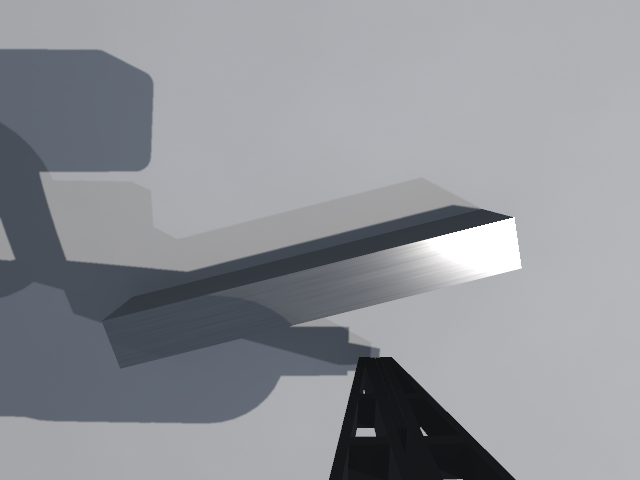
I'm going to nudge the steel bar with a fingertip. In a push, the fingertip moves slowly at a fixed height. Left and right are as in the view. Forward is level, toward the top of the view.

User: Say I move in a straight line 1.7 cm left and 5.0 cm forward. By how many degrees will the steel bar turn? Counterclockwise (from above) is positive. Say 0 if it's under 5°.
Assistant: 22

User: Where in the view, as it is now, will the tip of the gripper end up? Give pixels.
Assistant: (331, 240)

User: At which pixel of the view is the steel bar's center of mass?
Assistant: (312, 283)

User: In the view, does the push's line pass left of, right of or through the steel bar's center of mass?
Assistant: Right of it
